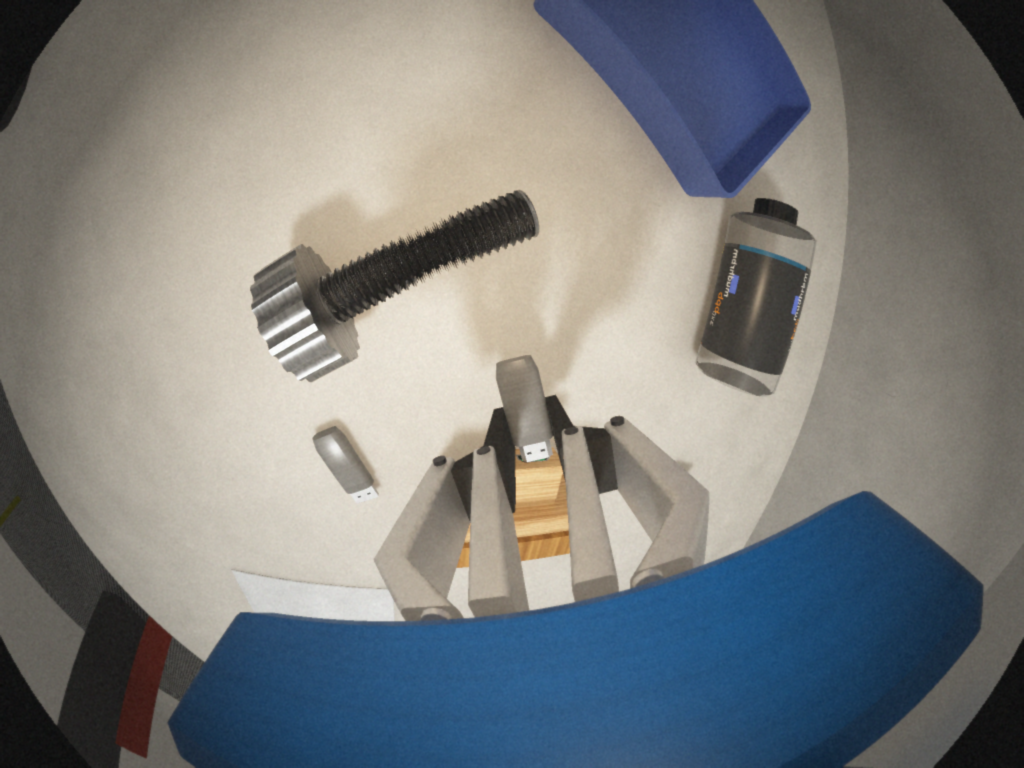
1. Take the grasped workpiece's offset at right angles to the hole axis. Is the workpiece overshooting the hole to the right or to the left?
right
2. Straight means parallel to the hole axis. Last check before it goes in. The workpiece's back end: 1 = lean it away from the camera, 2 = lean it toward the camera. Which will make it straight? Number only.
2
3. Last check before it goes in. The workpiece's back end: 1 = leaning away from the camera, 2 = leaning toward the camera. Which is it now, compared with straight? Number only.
1
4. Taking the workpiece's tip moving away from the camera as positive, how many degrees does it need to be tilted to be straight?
5°
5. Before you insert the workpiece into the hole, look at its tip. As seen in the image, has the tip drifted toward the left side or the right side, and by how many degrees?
The right side, 21 degrees
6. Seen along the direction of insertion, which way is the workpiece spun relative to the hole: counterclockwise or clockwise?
It's spun clockwise.
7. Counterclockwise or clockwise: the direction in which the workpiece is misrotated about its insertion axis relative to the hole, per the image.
clockwise
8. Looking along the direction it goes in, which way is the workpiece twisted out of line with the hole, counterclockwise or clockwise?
It's twisted 14° clockwise out of line.
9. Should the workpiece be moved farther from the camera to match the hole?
Yes
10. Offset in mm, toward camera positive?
3.4 mm
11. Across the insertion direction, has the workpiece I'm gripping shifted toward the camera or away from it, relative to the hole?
It has shifted toward the camera.
